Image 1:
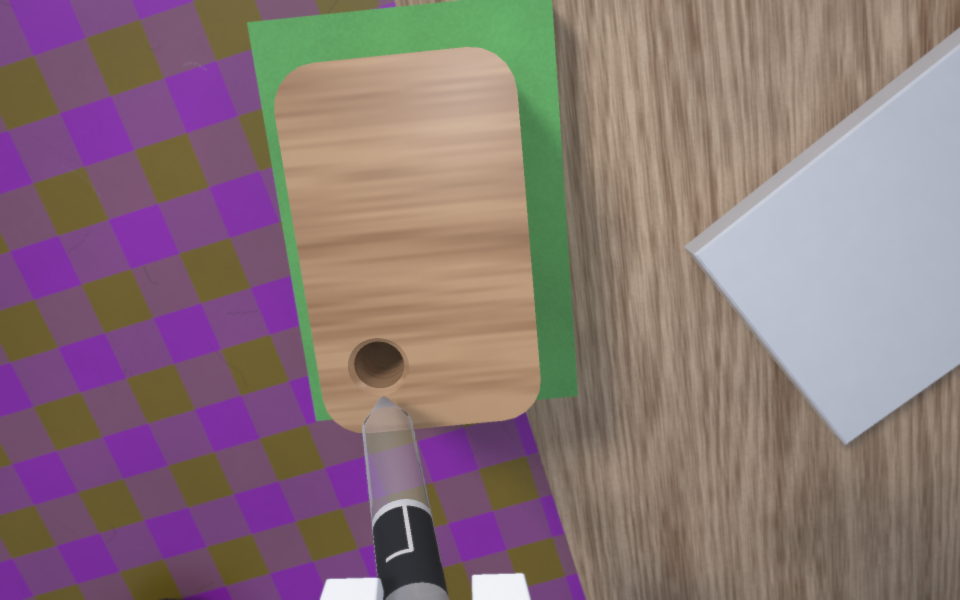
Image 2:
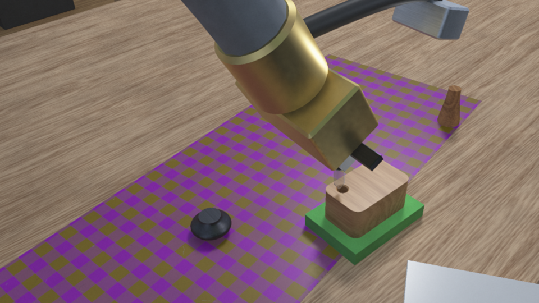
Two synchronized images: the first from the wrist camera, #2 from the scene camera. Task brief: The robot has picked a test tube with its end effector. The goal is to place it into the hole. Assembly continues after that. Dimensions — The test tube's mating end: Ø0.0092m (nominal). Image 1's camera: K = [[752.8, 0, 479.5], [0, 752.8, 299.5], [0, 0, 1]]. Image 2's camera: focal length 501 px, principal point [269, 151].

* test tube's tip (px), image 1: [383, 401]
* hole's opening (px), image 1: [378, 367]
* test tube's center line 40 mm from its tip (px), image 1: [408, 561]
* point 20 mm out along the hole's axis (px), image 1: [364, 410]
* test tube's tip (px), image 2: [339, 187]
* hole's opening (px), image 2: [342, 188]
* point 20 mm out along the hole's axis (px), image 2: [343, 171]
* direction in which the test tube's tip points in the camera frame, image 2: [0.11, 0.60, 0.79]
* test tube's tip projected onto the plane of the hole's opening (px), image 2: [338, 191]
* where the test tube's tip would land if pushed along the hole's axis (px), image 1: [386, 392]
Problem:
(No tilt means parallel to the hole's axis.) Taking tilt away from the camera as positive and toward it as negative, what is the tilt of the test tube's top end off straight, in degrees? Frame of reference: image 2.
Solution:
-16°
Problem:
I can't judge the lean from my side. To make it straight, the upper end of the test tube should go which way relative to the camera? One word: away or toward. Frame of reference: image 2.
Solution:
away
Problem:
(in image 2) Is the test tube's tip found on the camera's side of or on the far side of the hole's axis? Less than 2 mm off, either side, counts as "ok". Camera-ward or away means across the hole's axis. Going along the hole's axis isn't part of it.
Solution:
camera's side
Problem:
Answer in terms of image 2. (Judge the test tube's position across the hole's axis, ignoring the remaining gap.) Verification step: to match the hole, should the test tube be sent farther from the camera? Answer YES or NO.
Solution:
YES
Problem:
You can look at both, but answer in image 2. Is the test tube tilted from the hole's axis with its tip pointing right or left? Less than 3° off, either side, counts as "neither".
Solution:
neither
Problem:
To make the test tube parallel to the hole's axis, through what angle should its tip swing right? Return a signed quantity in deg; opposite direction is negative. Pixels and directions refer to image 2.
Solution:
-1
